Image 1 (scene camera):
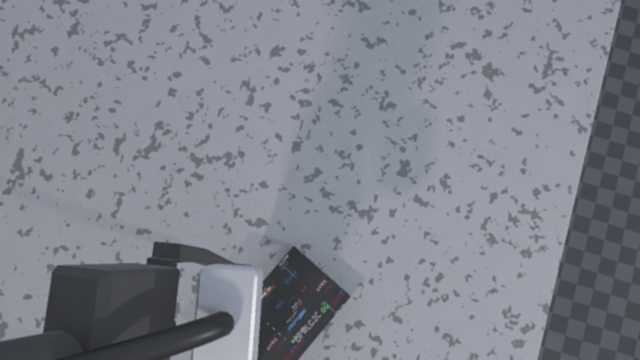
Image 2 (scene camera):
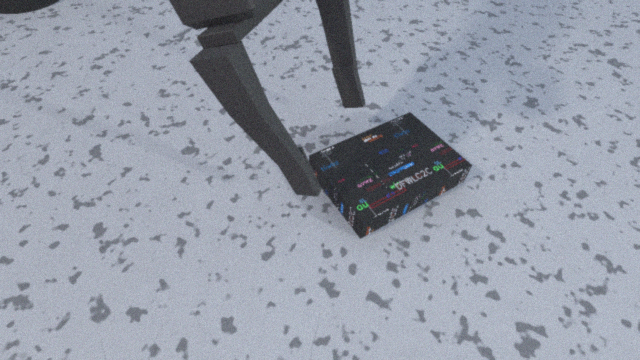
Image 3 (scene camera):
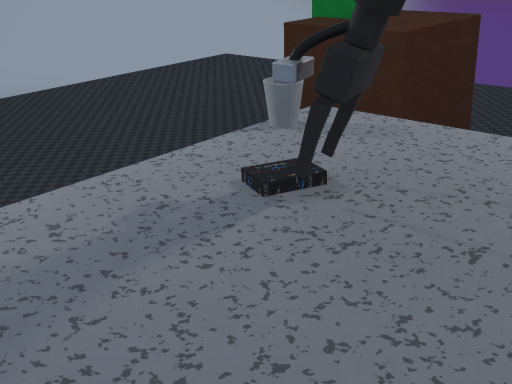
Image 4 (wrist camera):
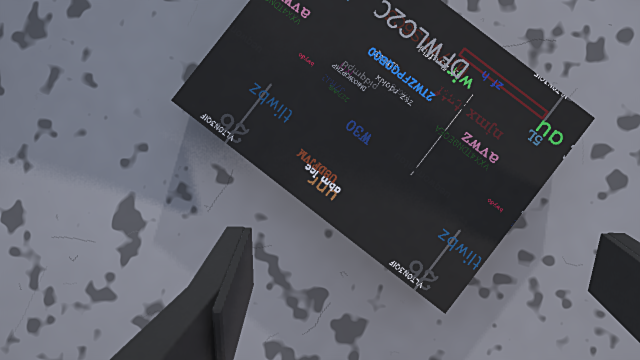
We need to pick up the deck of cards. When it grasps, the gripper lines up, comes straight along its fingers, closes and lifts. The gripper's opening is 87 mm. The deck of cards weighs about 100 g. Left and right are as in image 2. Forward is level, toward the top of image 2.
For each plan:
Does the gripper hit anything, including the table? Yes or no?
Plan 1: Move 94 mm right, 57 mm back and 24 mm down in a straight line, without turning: Yes
